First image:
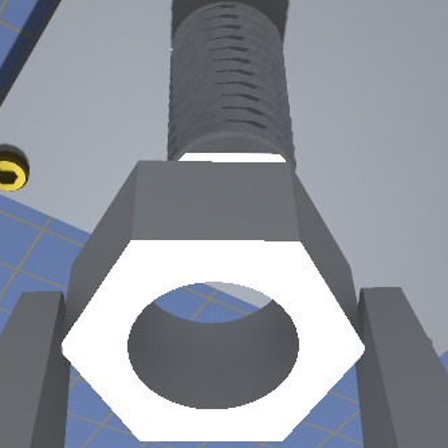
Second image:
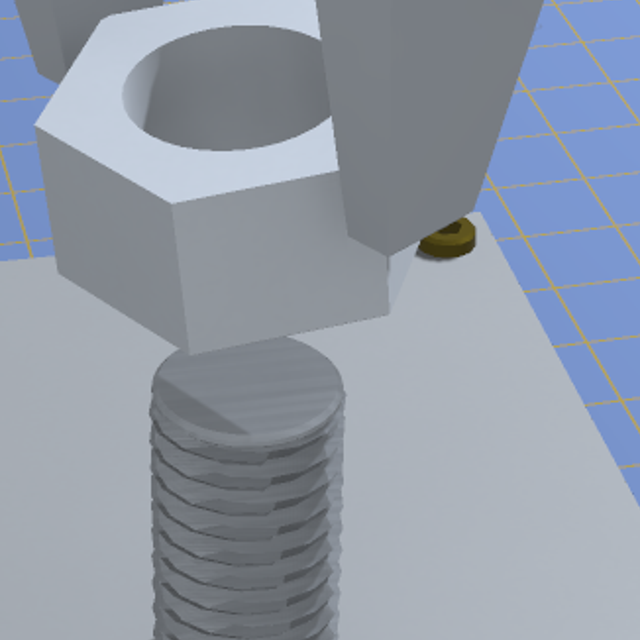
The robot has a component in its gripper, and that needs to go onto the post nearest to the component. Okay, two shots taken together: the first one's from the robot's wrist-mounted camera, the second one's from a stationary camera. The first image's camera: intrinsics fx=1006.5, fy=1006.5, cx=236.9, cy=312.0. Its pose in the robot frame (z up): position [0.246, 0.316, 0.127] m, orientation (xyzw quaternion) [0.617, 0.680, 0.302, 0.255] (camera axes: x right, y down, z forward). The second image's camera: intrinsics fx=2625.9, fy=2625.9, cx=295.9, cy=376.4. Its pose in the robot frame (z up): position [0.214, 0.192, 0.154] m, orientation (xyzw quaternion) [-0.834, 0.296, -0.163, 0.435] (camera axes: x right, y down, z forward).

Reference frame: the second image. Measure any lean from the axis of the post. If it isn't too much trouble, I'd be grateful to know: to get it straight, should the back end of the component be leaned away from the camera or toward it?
Away

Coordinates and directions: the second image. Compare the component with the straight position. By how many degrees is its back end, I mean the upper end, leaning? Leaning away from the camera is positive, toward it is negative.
-5°

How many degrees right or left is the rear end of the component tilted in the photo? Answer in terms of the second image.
5° left.

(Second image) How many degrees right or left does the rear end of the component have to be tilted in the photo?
5° right.

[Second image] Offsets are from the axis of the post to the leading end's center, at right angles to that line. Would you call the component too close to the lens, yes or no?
Yes

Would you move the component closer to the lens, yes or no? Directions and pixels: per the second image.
No

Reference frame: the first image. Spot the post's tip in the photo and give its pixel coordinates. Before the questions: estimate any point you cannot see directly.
[231, 186]

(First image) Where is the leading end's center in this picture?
[212, 263]

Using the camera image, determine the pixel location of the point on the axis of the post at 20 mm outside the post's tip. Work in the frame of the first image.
[235, 308]

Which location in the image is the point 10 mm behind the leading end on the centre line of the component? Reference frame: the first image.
[213, 324]

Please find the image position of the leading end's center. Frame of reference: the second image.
[250, 237]

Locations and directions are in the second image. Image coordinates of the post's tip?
[247, 381]

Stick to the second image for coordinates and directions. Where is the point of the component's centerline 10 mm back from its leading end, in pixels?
[239, 127]

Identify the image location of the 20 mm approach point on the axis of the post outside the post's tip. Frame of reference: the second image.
[248, 164]

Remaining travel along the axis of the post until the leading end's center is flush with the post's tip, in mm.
15.5 mm

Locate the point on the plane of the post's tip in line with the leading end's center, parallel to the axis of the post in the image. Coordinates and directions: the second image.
[249, 405]

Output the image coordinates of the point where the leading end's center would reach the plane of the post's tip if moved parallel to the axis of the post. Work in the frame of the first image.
[210, 172]
